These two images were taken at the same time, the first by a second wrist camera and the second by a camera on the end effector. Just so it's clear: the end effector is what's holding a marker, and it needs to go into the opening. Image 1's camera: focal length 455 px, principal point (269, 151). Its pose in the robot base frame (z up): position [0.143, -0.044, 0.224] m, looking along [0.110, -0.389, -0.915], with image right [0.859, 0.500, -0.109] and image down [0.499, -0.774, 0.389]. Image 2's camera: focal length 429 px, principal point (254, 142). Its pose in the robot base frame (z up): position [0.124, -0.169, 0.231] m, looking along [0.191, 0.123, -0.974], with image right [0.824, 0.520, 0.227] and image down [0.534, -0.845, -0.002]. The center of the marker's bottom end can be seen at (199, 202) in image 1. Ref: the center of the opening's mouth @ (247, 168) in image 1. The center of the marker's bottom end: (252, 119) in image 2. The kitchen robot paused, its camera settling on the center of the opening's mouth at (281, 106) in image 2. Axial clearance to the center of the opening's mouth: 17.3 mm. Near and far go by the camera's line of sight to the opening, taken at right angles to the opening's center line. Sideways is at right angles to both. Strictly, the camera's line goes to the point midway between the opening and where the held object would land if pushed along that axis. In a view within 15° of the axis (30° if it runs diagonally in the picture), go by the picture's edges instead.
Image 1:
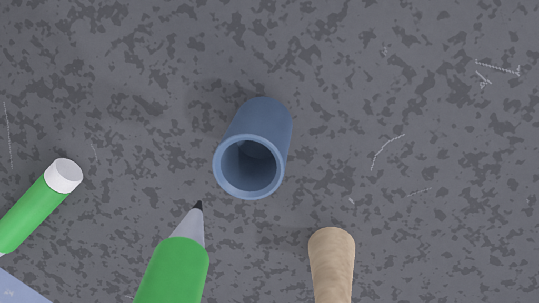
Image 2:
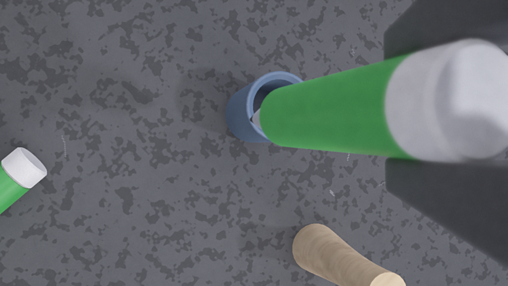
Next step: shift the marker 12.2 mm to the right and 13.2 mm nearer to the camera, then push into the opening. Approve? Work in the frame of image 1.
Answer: No. Swing the marker's tail end 5 degrees to the left, pivoting on its leading end. Then make that move, and push it straight in.
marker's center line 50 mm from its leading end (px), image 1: (170, 291)
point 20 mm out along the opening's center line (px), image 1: (239, 190)
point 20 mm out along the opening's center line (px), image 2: (296, 102)
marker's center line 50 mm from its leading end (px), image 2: (307, 115)
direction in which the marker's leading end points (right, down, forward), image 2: [-0.30, -0.03, 0.95]
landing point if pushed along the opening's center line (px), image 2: (242, 121)
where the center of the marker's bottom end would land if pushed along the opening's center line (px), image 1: (209, 182)
